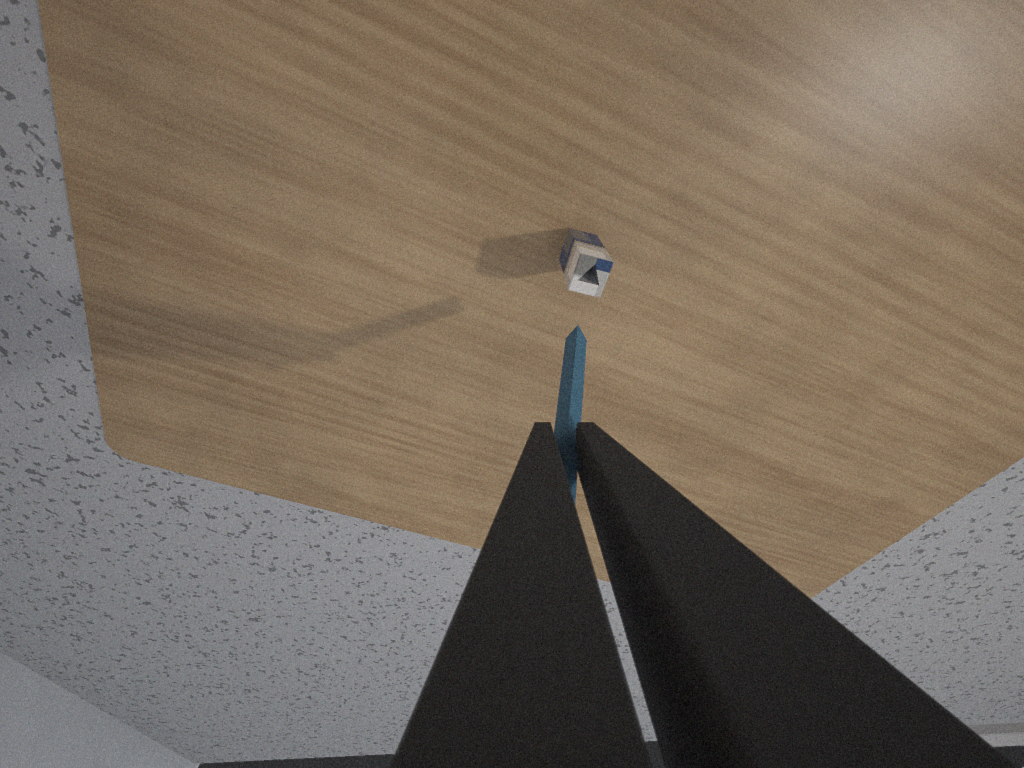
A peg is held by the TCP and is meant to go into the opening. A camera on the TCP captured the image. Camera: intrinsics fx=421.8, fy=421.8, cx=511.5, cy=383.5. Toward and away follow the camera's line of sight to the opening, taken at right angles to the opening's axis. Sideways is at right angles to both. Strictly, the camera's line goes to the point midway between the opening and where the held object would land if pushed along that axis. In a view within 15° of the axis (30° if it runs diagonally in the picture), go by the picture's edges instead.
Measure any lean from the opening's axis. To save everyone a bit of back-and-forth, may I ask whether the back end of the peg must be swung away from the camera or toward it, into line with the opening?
Toward
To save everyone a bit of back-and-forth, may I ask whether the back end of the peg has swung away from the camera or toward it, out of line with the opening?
Away
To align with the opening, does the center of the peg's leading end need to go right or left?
Right
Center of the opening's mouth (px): [590, 276]
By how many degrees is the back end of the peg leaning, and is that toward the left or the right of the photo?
13°, toward the left.
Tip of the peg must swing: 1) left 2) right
1
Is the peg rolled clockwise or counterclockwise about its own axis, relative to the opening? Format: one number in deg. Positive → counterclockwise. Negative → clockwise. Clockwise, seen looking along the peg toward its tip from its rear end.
14
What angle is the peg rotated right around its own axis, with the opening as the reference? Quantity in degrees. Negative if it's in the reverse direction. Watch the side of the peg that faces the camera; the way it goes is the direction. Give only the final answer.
-14
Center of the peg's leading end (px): [576, 334]
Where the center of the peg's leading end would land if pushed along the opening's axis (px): [573, 321]
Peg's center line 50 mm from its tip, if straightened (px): [597, 408]
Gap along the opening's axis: 12.2 mm
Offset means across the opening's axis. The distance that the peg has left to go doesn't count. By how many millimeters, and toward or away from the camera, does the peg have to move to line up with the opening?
16.4 mm toward the camera.
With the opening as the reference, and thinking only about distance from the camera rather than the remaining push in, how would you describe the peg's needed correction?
Closer to the camera
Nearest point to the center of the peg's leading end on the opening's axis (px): [595, 287]
